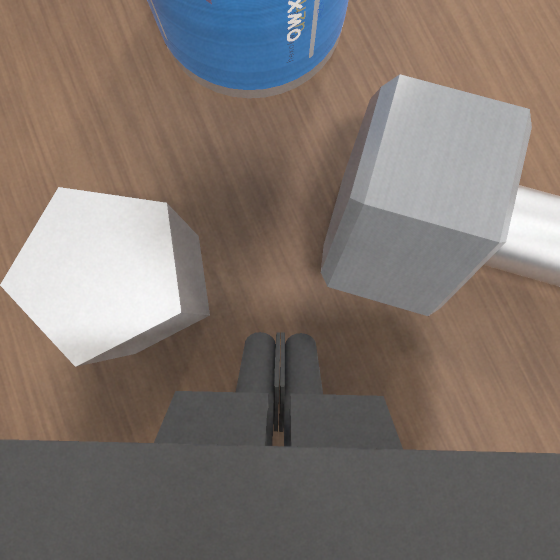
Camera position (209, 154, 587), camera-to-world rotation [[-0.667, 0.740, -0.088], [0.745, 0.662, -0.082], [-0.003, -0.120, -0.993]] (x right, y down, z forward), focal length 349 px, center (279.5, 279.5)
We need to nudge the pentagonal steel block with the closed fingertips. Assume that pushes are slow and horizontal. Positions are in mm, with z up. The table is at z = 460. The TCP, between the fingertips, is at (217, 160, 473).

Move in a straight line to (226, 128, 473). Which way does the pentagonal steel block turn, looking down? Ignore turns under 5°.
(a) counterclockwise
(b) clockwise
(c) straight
c

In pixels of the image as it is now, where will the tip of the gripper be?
(185, 306)

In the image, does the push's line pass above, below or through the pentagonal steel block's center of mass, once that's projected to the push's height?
Through it

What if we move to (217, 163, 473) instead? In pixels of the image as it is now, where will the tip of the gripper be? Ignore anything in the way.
(286, 358)

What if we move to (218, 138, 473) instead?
(227, 308)
